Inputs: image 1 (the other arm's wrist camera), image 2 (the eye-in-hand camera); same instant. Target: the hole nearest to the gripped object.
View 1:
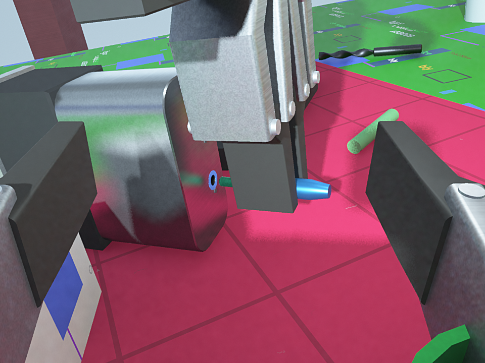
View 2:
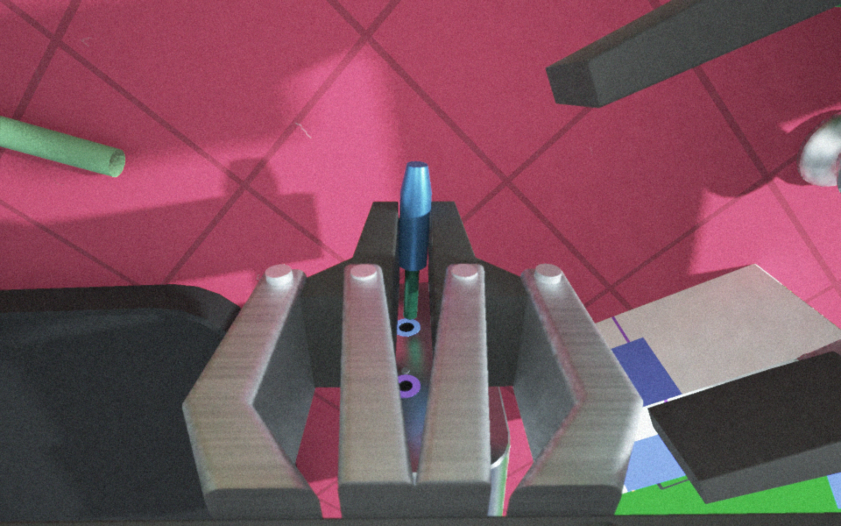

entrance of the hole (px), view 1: (212, 180)
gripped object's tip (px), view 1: (220, 181)
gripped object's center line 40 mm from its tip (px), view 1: (315, 190)
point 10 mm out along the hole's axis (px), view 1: (235, 181)
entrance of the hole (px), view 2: (406, 327)
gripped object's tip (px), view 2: (409, 316)
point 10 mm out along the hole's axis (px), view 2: (404, 299)
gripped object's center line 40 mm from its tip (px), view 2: (416, 185)
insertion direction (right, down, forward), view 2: [0.03, 0.86, 0.51]
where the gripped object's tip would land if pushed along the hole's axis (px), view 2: (410, 327)
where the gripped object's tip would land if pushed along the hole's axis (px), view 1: (211, 180)

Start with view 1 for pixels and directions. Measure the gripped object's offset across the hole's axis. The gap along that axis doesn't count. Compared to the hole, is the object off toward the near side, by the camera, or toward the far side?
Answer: Toward the near side, 1.2 mm.

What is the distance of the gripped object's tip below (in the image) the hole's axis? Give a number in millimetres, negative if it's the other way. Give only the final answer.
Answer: 0.3

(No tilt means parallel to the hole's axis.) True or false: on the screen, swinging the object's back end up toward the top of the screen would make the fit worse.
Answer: False

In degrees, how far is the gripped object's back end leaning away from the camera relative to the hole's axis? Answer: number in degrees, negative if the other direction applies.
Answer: -4

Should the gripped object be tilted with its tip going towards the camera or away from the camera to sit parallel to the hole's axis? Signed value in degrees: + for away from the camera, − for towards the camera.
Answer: -4

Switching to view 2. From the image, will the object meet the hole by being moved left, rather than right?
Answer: Yes

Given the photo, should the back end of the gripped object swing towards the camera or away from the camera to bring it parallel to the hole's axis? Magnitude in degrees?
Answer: 0 deg
